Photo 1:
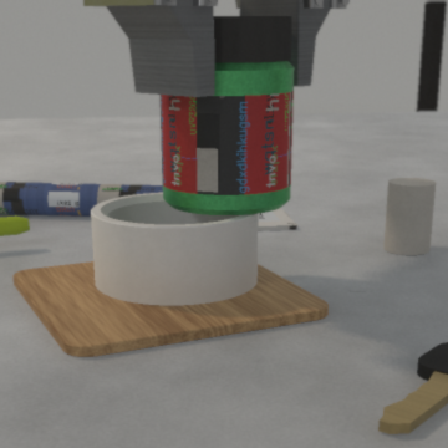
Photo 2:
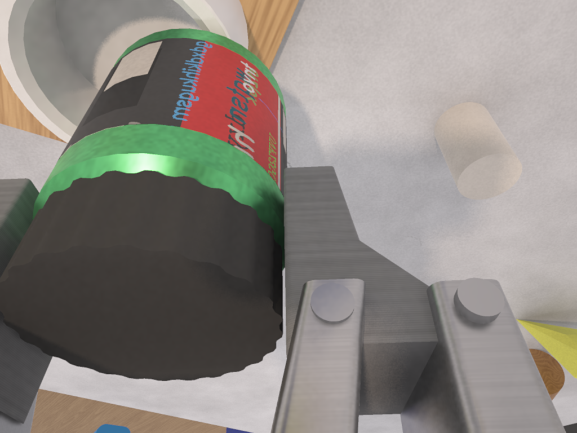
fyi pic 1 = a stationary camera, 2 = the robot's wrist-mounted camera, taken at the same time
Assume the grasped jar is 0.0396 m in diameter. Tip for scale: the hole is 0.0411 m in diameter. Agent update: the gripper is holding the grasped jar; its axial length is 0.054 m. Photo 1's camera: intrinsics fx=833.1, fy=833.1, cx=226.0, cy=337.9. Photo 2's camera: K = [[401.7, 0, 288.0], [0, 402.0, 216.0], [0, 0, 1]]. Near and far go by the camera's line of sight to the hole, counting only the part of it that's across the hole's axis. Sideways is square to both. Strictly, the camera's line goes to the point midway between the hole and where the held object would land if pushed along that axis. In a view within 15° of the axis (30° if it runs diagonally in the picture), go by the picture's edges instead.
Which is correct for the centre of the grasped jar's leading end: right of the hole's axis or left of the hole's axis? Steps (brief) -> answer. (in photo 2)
Leading end at (200, 112), hole at (125, 81)
Gap along the axis ≈ 0.1 mm
Pushed straight in, it lands at (200, 111)
Its miss has a component of 81.6 px right
Scale that way ≈ 4.8 px/mm
Offset = 81.6 / 4.8 = 17.0 mm
=> Right
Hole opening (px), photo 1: (174, 207)
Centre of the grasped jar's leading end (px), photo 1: (226, 203)
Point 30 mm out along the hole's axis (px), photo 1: (172, 106)
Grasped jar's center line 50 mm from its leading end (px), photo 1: (226, 32)
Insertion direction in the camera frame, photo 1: [0.00, 0.93, 0.36]
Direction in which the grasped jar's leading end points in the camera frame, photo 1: [0.00, 0.93, 0.36]
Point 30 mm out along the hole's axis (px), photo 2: (77, 172)
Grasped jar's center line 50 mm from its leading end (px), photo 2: (154, 302)
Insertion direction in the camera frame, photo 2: [-0.02, -0.73, 0.68]
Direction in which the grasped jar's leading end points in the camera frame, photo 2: [-0.02, -0.73, 0.68]
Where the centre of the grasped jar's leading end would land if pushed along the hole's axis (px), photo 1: (226, 203)

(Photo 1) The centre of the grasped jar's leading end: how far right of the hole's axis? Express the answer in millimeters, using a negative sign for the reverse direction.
16.0

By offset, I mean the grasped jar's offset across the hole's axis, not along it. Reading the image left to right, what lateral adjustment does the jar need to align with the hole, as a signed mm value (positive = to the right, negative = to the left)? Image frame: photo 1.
-16.0 mm
